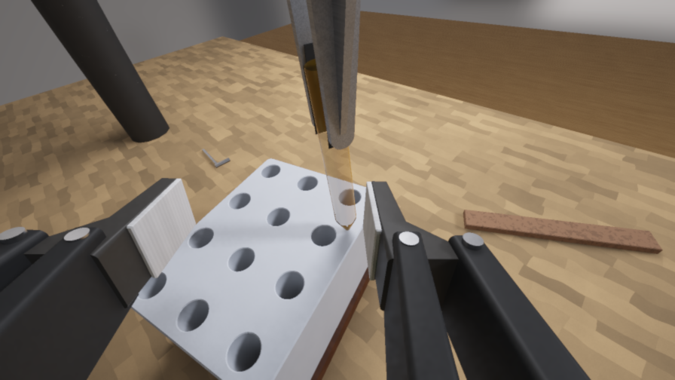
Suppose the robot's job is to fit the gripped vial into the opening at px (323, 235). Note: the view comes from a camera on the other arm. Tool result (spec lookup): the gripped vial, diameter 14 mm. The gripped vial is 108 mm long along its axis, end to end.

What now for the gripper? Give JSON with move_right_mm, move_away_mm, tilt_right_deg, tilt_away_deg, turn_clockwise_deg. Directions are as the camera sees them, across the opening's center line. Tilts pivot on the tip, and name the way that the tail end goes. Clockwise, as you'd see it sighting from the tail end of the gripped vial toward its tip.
{"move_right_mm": -16.8, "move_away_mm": -0.9, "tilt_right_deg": 2, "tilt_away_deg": 1, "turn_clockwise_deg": 0}
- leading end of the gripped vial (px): [347, 228]
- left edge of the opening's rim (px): [310, 237]
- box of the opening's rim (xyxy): [311, 225, 335, 245]
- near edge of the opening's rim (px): [324, 245]
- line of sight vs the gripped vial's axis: 37 deg
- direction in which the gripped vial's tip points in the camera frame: [0.12, 0.70, 0.71]
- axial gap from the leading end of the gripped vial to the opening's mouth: 1.8 mm
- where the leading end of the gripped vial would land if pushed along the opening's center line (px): [347, 230]
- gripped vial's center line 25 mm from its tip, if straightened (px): [344, 203]
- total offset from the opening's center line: 16.8 mm
